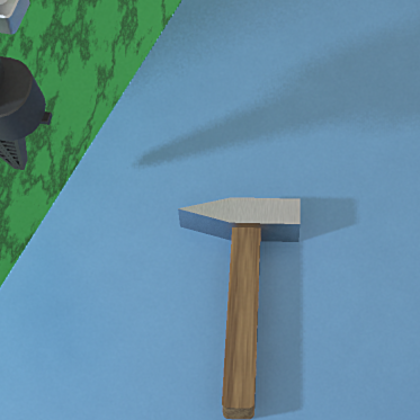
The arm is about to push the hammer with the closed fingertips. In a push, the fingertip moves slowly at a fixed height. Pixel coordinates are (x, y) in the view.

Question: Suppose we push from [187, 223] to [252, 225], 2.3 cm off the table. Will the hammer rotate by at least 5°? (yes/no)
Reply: no
